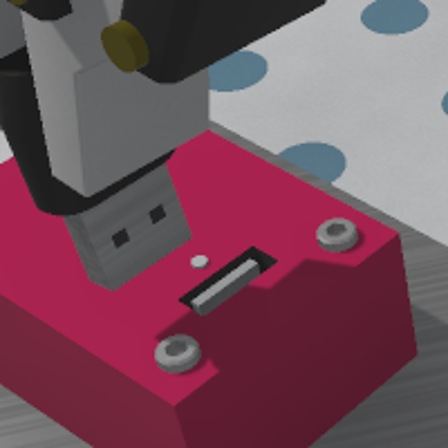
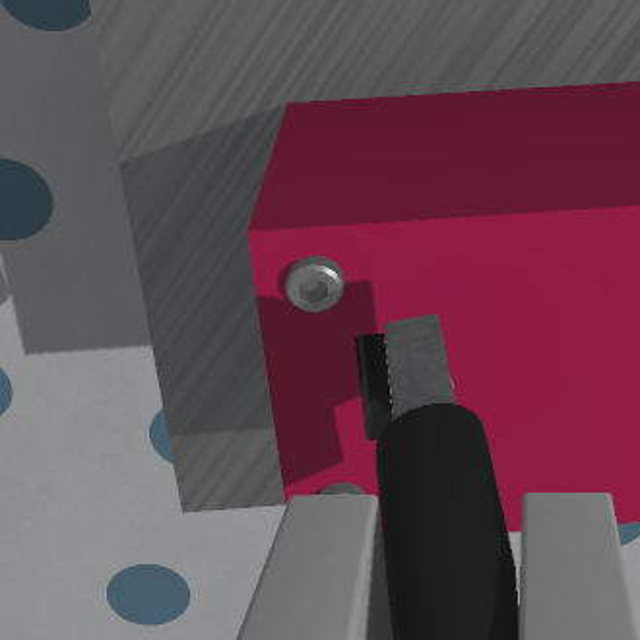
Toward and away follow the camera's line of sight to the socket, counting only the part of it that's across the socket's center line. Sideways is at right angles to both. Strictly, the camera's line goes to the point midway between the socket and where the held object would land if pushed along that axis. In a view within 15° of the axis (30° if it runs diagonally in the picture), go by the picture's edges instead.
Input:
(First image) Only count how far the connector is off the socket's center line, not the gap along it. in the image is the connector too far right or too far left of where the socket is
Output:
too far left
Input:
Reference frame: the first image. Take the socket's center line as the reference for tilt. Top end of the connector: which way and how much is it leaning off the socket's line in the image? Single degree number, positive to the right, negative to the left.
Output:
-4°
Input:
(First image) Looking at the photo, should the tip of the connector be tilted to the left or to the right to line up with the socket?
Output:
To the left.
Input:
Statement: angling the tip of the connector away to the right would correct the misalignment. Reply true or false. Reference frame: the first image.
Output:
false
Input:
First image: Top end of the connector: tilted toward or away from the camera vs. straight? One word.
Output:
away
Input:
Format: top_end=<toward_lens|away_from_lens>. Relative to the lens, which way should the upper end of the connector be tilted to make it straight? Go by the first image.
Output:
top_end=toward_lens
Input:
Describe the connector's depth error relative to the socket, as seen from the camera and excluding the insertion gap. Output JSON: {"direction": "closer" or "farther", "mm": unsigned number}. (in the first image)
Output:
{"direction": "closer", "mm": 1.1}
